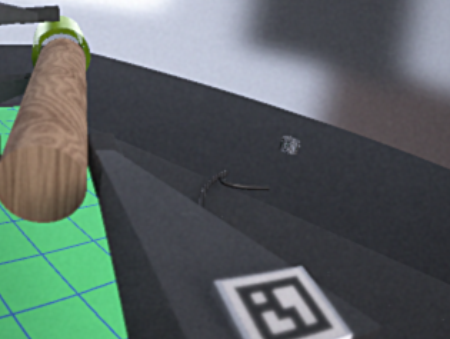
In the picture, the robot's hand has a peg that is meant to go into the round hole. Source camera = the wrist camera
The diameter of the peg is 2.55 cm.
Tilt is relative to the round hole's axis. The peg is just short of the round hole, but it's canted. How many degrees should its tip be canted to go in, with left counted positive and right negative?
+5°
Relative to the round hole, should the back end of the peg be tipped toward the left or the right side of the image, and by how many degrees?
Toward the right side, 5 degrees
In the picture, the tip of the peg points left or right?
right
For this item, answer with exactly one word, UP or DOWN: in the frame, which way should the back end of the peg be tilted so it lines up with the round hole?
UP
